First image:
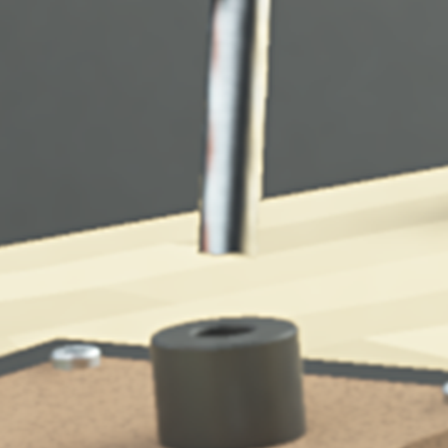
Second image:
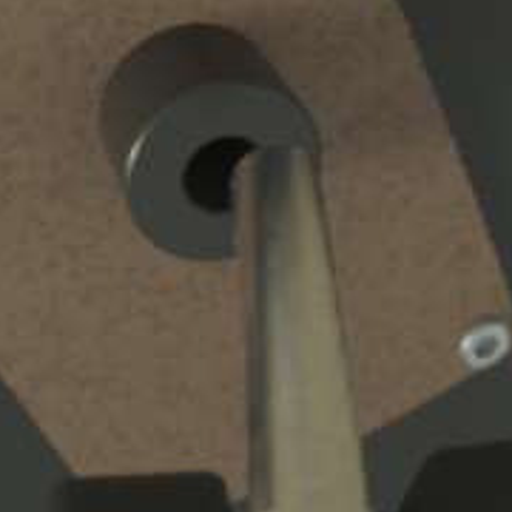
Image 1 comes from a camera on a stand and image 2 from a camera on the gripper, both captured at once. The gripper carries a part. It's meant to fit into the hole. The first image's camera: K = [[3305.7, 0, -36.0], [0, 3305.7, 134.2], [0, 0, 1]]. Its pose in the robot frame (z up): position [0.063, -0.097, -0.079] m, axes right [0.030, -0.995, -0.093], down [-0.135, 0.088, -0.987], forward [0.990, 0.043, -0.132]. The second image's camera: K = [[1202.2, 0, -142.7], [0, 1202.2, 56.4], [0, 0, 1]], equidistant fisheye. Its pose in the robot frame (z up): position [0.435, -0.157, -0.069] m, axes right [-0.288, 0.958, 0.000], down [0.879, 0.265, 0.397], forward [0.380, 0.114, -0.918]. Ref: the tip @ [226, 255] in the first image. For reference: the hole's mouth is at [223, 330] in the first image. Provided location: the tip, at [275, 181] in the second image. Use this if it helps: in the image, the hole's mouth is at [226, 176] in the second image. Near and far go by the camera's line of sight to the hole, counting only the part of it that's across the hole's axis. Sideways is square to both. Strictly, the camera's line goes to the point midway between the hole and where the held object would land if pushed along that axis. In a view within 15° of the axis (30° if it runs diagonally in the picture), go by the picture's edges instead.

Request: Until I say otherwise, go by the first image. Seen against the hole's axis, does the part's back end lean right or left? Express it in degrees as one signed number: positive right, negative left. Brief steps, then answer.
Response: Tip at [226, 255]
30 mm back along its center line: [238, 16]
If it were straight, that would be at [206, 16]
The difference has a component of 32.0 px right
At about 8.07 px/mm, that's 32.0 / 8.07 = 4.0 mm
Its back end leans asin(4.0 / 30) = 8° that way, so its tip points left
=> 8
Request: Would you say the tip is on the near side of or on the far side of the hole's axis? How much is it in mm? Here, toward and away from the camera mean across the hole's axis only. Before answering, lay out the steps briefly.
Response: The first image: tip at [226, 255], hole at [223, 330]
The second image: tip at [275, 181], hole at [226, 176]
Let g be the gap along the axis, d the offset away from the first image's camera, and s the offset to the right in the first image
s ≈ 1.2 mm
In the first image it looks 9.3 mm out along the axis: 0.98 g + 0.2 d = 9.3
In the second image it looks 3.4 mm across the axis (right is positive): -0.78 d - 0.62 s = 3.4
Solving: g = 10.6 mm, d = -5.3 mm
=> 5.3 mm to the near side
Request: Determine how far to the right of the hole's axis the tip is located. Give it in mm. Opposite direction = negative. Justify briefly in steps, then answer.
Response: Tip at [226, 255], hole at [223, 330]
Gap along the axis ≈ 10.5 mm
Pushed straight in, it lands at [233, 337]
Its miss has a component of 9.4 px right
Scale that way ≈ 7.98 px/mm
Offset = 9.4 / 7.98 = 1.2 mm
=> 1.2
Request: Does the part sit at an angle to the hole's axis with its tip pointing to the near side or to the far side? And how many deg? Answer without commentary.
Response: 13 deg to the near side
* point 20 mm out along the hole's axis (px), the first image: [210, 174]
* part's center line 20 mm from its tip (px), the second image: [295, 360]
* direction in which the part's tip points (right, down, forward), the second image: [0.20, -0.54, 0.82]
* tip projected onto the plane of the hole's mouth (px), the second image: [240, 124]
